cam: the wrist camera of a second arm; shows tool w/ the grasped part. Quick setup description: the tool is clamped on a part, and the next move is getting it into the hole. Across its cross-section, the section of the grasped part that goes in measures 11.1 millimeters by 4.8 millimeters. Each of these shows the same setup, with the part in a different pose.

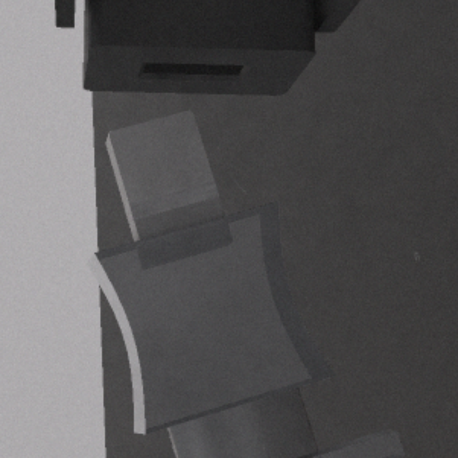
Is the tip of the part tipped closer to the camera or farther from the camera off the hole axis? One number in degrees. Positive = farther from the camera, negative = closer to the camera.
-4

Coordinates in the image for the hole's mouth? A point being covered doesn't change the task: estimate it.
(193, 72)

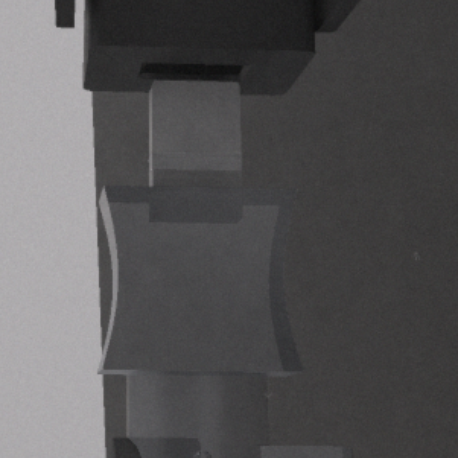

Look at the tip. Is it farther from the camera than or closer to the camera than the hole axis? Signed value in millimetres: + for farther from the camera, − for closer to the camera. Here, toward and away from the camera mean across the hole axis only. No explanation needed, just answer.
0.0

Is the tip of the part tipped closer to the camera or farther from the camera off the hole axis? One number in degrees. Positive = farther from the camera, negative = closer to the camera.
0

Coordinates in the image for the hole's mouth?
(193, 72)

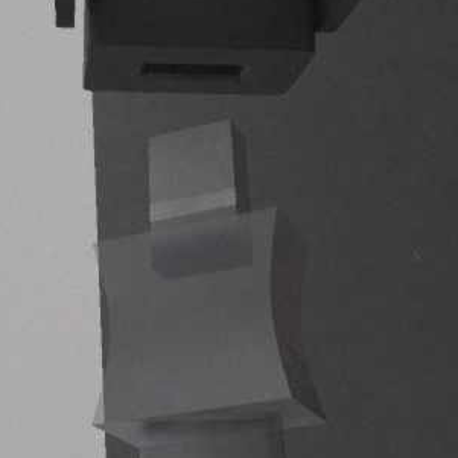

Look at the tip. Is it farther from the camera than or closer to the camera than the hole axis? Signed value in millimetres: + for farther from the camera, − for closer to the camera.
-1.8

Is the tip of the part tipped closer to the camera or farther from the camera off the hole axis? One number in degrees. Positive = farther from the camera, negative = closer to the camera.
14

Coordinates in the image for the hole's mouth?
(193, 72)

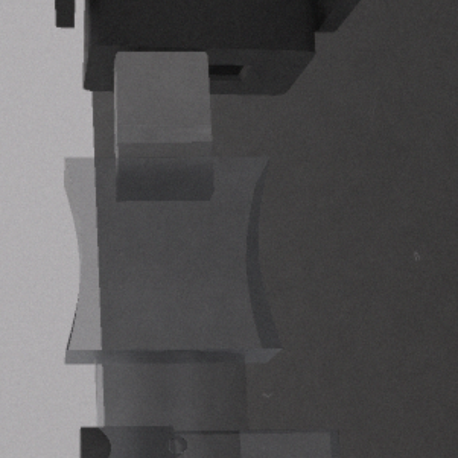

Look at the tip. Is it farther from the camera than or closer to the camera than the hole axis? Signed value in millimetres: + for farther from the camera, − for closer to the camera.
-8.9

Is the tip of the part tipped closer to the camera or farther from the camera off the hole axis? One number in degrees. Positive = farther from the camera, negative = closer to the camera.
4

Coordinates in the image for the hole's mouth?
(193, 72)

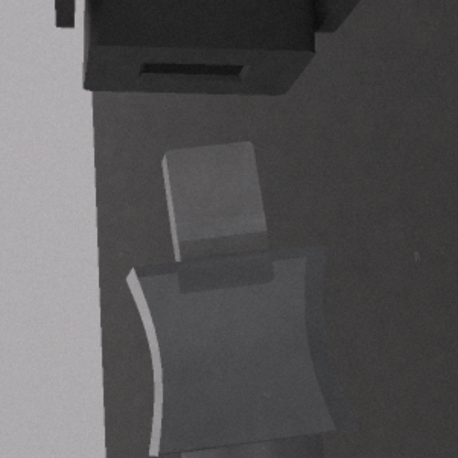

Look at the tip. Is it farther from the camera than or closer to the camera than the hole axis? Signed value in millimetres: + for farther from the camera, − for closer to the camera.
0.7

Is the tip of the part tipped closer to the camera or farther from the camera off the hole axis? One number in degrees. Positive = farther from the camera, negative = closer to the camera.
-1

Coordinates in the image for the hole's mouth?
(193, 72)

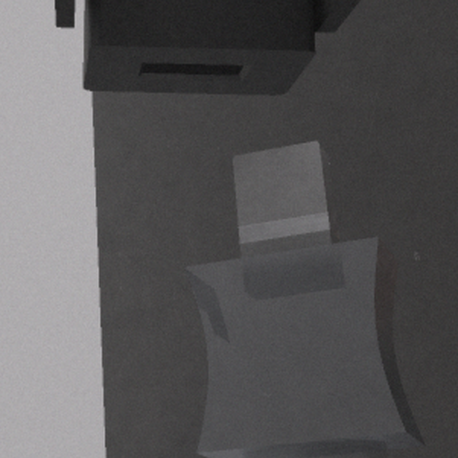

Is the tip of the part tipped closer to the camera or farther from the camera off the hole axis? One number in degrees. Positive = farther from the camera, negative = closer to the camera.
9

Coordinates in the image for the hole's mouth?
(193, 72)

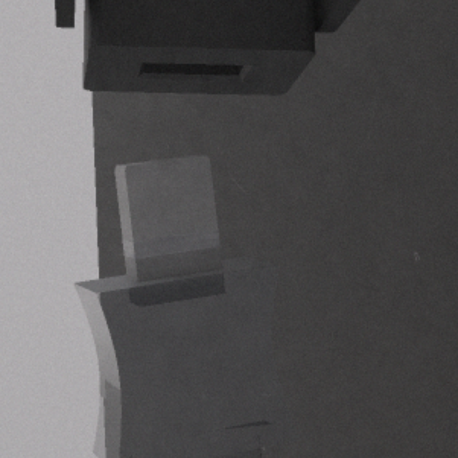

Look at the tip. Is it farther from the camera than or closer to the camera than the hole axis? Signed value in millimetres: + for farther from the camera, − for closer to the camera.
-0.5

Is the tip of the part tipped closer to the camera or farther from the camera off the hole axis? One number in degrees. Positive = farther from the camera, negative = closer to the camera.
-15

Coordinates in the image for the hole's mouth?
(193, 72)

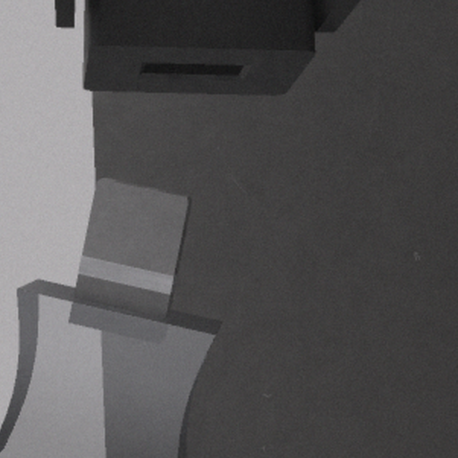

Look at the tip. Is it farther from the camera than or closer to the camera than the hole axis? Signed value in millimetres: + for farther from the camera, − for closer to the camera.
-7.8

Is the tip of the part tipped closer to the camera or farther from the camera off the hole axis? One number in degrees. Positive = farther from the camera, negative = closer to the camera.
-14

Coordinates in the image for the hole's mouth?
(193, 72)
